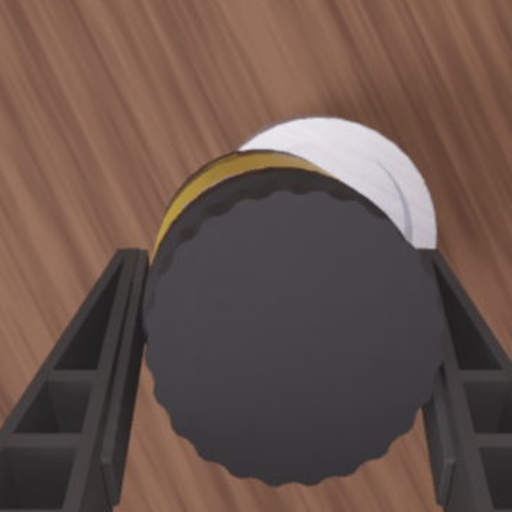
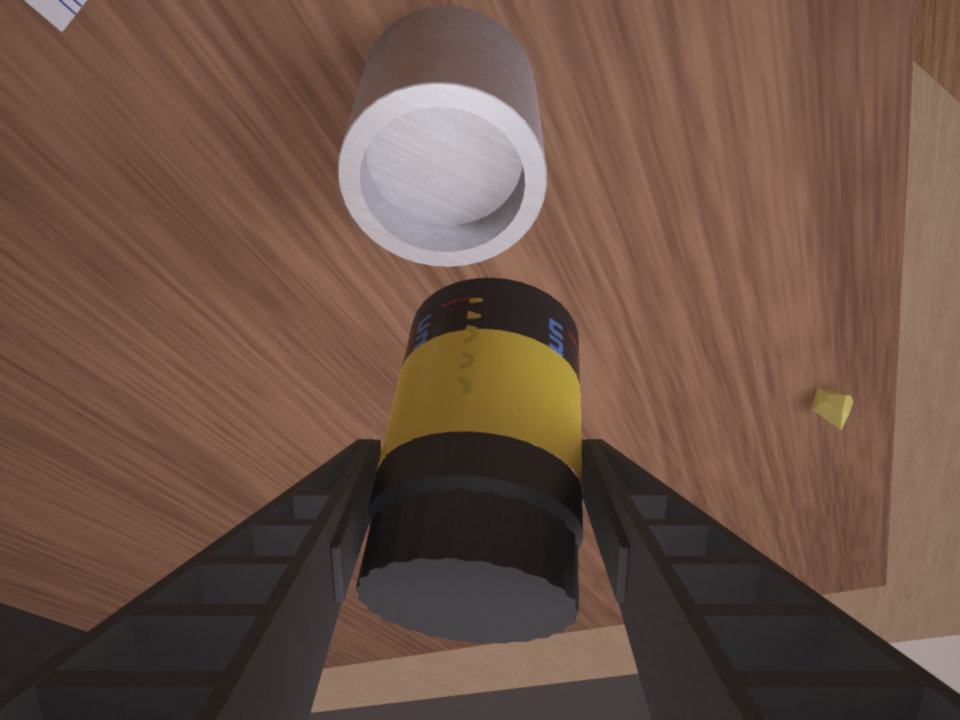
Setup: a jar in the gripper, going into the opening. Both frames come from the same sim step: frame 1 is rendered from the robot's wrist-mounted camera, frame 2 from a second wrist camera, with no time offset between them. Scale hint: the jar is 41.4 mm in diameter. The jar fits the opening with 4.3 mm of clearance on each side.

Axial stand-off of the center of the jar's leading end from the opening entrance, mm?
57.0 mm
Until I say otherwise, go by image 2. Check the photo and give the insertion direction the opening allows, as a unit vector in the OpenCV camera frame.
[0.00, -0.75, 0.66]
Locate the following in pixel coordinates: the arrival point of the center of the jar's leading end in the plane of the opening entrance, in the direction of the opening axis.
(491, 203)
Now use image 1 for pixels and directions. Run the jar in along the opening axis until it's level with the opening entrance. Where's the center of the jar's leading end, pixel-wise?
(264, 212)
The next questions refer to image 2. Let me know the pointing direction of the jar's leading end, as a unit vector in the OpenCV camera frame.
[0.09, -0.74, 0.67]
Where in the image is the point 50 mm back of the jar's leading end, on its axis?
(475, 519)
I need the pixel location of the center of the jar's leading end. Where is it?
(494, 336)
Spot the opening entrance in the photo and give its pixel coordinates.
(443, 186)
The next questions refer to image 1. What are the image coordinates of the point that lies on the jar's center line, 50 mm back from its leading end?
(283, 308)
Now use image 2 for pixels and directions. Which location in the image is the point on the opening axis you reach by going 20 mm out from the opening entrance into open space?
(440, 226)
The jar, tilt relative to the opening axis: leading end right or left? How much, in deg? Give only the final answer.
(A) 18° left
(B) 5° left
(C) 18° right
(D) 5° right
D
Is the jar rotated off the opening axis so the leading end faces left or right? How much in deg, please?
Right, 5°
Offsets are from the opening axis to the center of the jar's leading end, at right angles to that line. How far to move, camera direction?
5.4 mm toward the camera.
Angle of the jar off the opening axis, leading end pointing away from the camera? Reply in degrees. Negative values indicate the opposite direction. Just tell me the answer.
0
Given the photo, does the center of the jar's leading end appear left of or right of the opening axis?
Right
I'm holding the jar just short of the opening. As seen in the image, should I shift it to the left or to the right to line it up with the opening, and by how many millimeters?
To the left, 15.2 mm
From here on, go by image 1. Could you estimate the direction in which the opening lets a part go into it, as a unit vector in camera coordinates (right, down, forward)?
[0.00, -0.05, 1.00]
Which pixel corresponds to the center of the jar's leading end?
(259, 248)
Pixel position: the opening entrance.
(319, 234)
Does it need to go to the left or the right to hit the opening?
right
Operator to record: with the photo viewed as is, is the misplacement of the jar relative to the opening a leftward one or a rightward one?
Leftward
